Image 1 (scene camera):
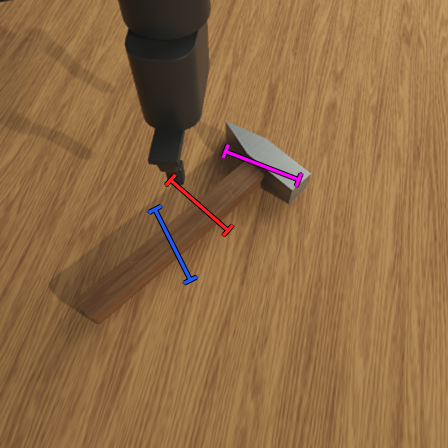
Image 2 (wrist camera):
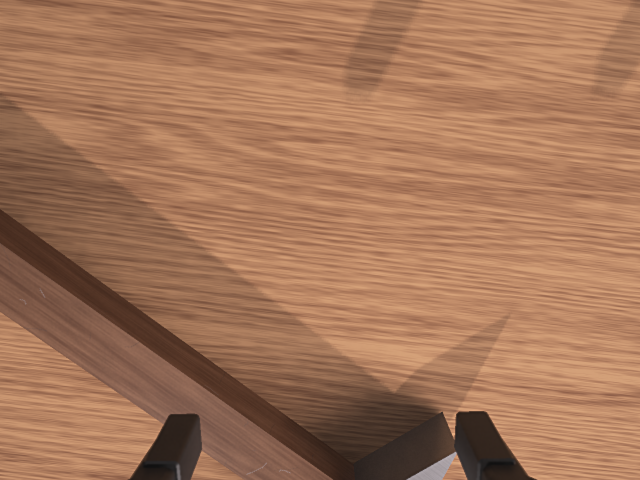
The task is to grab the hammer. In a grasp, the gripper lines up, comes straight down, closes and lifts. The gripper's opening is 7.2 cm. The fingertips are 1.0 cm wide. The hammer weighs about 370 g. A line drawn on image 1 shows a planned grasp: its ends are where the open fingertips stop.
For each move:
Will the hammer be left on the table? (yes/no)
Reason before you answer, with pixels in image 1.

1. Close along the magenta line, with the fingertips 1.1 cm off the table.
Open fingertips: (225, 151) and (298, 179)
Way in: a finger hits the hammer at (310, 173).
Answer: yes
